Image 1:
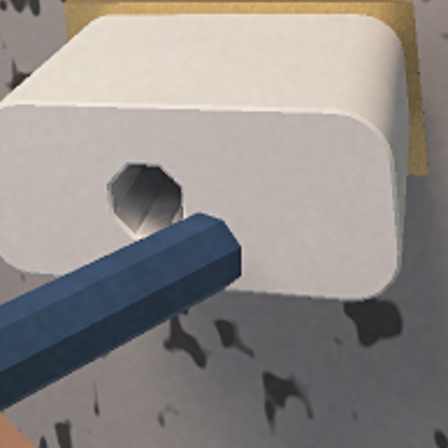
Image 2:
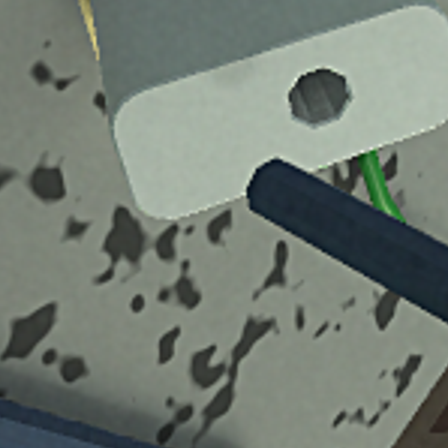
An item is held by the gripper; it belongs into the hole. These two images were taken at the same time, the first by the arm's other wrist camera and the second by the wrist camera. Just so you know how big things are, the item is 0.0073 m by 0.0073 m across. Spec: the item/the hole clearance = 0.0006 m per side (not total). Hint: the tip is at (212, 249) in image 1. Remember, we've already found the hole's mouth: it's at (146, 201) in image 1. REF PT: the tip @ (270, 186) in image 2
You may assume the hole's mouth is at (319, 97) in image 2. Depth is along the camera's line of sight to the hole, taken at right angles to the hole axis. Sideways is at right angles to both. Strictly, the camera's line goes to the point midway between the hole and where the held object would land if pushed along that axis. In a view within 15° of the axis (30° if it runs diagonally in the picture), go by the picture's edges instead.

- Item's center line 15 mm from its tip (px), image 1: (121, 296)
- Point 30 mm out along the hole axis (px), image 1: (82, 307)
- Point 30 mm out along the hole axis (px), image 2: (370, 208)
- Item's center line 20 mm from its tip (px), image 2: (368, 239)
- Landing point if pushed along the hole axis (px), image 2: (249, 127)
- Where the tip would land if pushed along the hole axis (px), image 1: (234, 197)
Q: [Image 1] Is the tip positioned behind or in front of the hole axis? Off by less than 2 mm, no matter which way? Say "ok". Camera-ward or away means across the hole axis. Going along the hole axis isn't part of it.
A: In front
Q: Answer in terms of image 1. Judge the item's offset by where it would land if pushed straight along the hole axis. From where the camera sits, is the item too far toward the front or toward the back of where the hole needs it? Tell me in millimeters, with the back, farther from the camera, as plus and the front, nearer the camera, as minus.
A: -6 mm
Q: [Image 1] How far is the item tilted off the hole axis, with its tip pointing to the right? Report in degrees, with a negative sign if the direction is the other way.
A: 22
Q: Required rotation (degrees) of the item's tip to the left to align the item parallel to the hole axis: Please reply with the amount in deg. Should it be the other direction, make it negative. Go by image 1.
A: 22
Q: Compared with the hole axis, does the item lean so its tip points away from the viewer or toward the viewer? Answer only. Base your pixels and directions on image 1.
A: Toward
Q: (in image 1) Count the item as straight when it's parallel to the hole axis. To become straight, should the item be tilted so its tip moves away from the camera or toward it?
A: It should be tilted so its tip moves away from the camera.
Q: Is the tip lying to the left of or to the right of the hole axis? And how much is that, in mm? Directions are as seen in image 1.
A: 8 mm right
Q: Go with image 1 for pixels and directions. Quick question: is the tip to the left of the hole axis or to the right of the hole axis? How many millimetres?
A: 8 mm right
